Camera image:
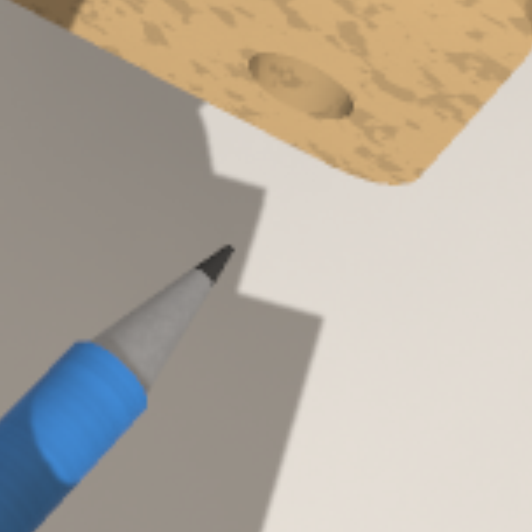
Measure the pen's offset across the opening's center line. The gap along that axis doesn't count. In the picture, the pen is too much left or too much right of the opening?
Too much right
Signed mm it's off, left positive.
-0.8 mm
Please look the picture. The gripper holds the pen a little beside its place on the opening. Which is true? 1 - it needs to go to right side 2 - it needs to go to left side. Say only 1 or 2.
2
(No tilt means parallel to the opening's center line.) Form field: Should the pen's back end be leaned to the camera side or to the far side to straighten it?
The back end should be leaned 10.2° to the far side.
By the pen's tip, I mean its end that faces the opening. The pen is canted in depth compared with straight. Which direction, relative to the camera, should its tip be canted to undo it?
Toward the camera
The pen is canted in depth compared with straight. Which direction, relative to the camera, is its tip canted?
Away from the camera
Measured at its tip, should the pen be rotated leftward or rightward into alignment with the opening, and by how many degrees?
Leftward, 14.8°
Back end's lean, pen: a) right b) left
b
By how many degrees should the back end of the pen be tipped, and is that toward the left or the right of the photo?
14.8°, toward the right.
